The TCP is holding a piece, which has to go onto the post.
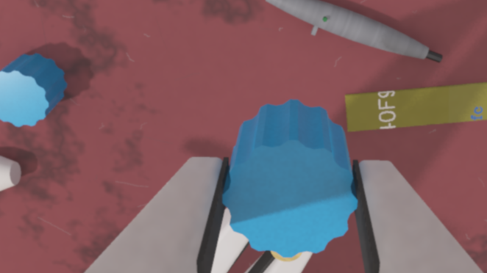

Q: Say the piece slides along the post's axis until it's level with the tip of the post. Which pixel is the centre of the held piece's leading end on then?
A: (291, 150)
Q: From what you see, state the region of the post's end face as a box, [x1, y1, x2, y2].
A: [270, 235, 303, 261]
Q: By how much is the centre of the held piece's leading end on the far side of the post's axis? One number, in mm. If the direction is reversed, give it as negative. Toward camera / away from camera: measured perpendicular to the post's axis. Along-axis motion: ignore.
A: -26
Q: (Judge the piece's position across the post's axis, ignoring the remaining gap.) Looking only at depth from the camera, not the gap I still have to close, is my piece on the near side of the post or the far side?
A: It's on the near side.
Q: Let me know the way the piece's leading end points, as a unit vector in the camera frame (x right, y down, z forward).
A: [-0.03, -0.40, 0.91]
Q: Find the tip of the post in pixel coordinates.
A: (286, 248)
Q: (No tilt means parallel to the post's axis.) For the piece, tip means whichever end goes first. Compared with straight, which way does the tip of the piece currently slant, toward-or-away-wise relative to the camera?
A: Away from the camera
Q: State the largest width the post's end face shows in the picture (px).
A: 33 px
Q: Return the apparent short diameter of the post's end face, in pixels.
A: 26 px
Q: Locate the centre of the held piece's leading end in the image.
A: (291, 153)
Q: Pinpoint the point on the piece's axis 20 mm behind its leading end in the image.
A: (290, 200)
